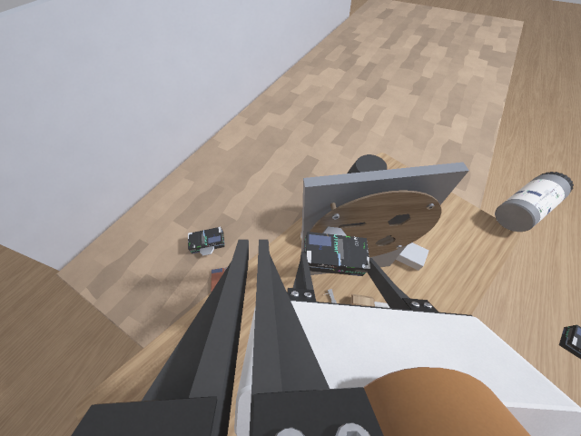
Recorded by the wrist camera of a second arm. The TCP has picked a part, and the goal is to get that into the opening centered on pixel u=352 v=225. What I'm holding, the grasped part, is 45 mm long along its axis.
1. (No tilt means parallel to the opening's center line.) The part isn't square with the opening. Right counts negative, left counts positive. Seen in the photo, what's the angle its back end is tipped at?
9.3°
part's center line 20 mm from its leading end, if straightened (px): [338, 245]
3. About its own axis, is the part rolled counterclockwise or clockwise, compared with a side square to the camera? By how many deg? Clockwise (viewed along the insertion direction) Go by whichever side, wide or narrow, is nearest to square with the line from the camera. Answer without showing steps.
clockwise, 15.9°
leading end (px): [334, 227]
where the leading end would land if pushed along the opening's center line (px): [333, 226]
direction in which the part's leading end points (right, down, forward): [0.06, -0.84, 0.54]
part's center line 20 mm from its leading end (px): [334, 245]
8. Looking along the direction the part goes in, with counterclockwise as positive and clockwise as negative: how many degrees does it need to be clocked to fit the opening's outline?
7.8°
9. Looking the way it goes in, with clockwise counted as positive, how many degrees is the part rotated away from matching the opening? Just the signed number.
+7.8
